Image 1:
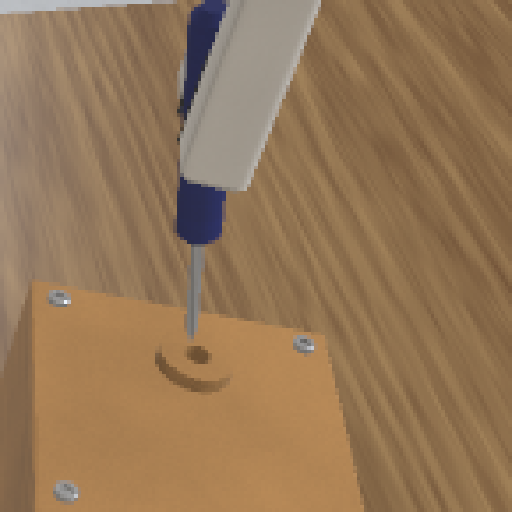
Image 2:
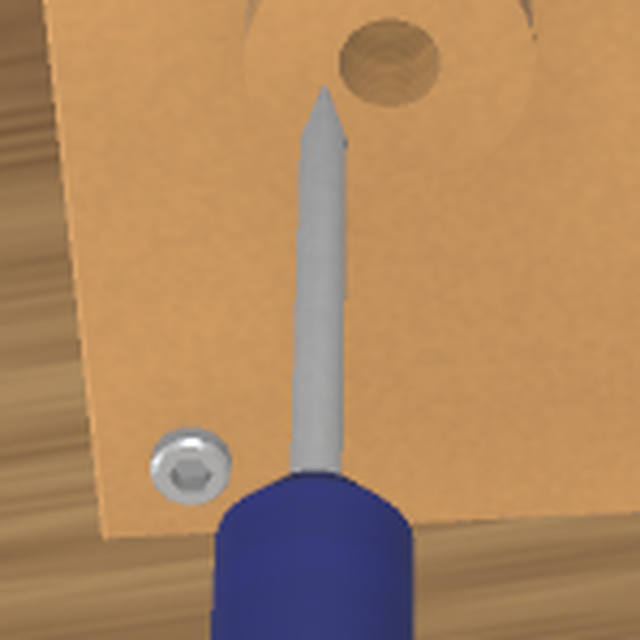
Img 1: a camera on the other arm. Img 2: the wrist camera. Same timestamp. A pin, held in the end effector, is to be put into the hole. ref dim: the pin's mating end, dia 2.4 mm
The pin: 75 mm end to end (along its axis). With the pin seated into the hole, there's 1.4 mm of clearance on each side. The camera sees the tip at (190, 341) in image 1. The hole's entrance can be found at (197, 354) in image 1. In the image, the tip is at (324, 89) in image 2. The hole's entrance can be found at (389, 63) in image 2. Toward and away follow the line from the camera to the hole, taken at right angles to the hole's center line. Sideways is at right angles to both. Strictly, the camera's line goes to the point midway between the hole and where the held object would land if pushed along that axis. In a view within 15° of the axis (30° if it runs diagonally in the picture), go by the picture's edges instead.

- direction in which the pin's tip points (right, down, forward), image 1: [0.06, 0.83, 0.55]
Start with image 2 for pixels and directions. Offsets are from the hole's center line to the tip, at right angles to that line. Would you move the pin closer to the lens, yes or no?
Yes
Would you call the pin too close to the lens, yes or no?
No
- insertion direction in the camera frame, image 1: [-0.16, 0.79, 0.58]
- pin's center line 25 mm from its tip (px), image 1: (197, 239)
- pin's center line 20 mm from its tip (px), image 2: (317, 409)
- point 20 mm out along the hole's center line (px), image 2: (397, 305)
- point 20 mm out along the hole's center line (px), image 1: (228, 277)
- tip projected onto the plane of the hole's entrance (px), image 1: (190, 341)
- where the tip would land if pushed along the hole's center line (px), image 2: (324, 87)
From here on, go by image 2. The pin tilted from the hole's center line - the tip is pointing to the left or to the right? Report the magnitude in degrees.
right, 1°
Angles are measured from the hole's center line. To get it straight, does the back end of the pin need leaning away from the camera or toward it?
Toward the camera
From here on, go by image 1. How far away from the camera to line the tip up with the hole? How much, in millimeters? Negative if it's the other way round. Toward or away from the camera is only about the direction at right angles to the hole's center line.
-2.9
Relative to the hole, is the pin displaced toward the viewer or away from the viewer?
Away from the viewer
